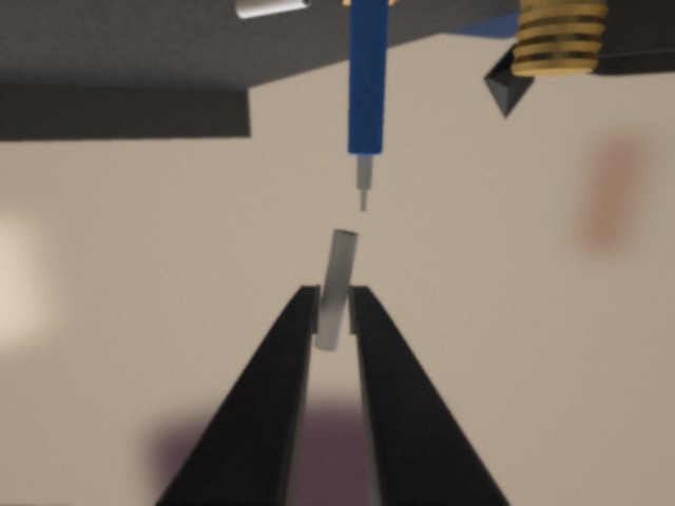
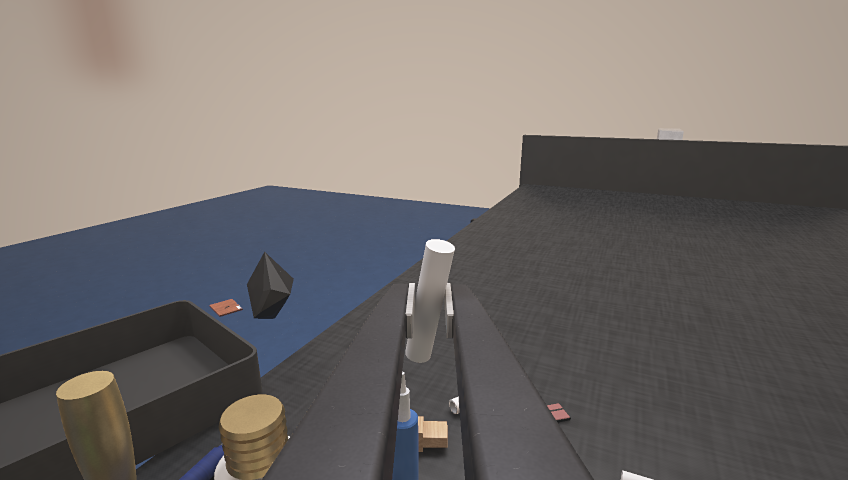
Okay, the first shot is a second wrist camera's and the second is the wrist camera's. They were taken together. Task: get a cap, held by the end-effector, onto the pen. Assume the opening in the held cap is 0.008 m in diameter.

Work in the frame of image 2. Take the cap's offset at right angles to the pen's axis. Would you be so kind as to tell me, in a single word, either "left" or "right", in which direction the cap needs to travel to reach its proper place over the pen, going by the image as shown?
left

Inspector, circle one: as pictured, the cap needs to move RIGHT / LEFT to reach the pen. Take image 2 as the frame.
Left

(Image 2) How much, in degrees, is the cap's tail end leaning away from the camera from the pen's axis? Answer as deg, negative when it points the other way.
-8

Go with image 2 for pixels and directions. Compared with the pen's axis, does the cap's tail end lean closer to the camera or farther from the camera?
closer

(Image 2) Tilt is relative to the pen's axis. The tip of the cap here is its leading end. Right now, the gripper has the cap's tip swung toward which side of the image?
Left

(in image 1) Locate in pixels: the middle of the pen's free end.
[363, 210]

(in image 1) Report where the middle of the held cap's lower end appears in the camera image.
[346, 232]

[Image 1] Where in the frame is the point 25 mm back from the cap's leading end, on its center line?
[335, 290]

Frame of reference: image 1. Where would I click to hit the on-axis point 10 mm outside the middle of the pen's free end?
[362, 234]

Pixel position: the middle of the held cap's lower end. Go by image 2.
[417, 354]

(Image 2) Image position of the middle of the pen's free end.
[402, 373]

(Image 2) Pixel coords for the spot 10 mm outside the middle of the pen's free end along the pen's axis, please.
[401, 352]

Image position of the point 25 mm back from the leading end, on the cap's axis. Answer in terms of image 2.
[428, 304]

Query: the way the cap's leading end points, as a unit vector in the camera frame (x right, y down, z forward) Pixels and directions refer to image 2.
[-0.17, 0.88, 0.44]

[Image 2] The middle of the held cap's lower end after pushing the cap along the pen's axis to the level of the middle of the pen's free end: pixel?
[417, 372]

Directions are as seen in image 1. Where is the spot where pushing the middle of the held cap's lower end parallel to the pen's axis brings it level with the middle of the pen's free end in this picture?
[346, 210]

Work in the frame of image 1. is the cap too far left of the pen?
yes

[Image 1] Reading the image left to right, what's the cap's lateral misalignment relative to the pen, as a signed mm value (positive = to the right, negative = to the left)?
-6.6 mm
